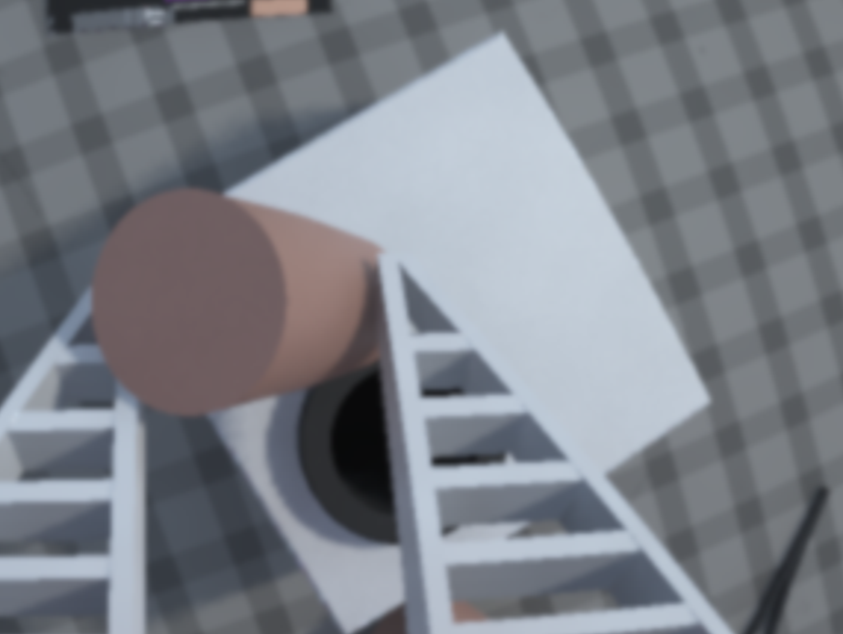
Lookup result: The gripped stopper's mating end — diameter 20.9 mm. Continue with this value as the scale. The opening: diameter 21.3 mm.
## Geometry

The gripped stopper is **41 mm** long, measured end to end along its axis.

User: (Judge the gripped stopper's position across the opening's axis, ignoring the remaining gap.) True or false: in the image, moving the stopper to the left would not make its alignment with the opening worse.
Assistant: False

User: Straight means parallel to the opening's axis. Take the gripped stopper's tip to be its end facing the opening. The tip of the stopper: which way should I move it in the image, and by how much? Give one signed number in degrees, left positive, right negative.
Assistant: 29°

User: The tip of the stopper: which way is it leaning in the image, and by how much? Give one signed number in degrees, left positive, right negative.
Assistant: -29°

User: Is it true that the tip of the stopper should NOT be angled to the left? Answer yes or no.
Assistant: no

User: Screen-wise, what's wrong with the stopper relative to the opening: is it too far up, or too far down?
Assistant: It's too far up on the screen.

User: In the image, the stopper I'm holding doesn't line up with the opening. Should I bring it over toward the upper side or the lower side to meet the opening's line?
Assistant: lower
